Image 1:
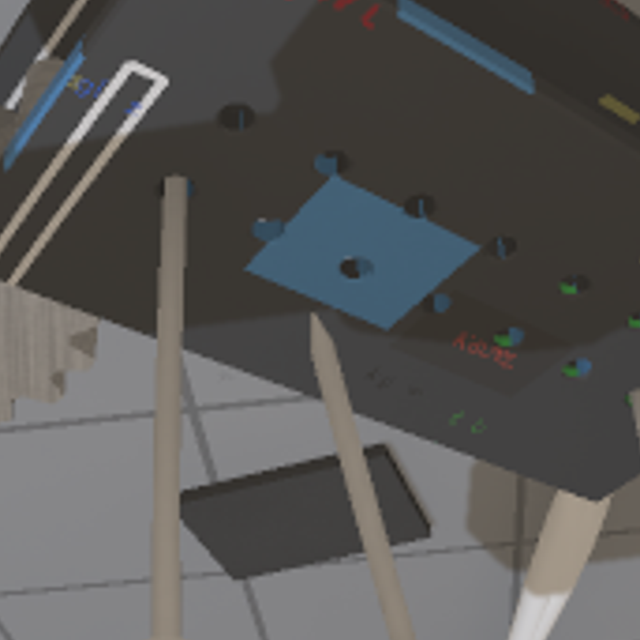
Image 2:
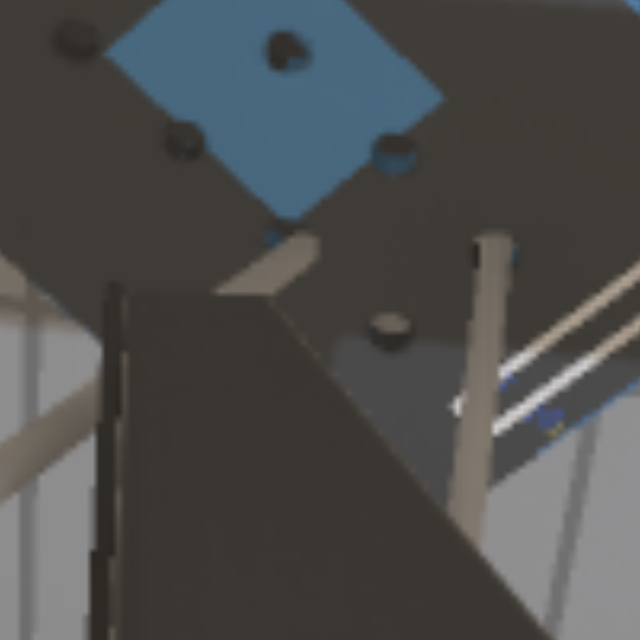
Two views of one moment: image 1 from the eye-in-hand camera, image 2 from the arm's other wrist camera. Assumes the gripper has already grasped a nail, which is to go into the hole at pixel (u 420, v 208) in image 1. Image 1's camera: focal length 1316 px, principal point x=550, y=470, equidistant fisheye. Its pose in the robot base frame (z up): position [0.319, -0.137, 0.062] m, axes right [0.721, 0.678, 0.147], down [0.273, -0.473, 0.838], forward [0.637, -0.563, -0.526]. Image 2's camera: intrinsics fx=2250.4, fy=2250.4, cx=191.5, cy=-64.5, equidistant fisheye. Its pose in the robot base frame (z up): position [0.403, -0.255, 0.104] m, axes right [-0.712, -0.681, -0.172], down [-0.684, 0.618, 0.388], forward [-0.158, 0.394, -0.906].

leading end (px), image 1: x=313, y=313
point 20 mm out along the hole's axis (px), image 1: x=444, y=406
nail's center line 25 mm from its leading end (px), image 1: x=398, y=624
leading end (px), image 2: x=315, y=239
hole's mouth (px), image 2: x=182, y=143
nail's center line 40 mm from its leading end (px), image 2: x=47, y=438
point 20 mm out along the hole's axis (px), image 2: x=116, y=321
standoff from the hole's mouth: 10 mm
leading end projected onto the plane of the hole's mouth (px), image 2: x=335, y=157
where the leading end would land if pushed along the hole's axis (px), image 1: x=308, y=222
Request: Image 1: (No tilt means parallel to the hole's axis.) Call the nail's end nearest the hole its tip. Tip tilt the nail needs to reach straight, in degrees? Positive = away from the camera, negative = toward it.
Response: +18°
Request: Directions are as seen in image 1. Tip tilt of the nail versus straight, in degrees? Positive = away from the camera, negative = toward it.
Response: -18°
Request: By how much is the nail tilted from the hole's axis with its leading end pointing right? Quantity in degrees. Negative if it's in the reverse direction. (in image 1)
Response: -10
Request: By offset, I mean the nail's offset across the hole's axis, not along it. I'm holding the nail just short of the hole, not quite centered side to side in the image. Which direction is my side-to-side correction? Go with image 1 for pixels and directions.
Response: Rightward.
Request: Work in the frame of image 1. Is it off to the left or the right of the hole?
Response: left
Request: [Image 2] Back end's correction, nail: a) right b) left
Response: a
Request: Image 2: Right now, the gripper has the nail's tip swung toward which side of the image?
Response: Right
